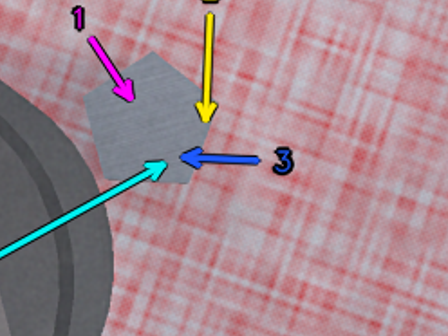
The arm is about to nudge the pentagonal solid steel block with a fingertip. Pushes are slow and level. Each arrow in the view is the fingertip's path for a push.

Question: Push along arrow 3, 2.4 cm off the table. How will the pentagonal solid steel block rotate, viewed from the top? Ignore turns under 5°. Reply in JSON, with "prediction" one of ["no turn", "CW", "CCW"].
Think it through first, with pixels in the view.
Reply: The push goes from (256, 160) to (184, 157).
In the view, it goes mostly left.
The center of mass is at (150, 126).
The push's line passes below the center of mass.
Pushing left, below the center of mass, turns it clockwise.
Answer: {"prediction": "CW"}
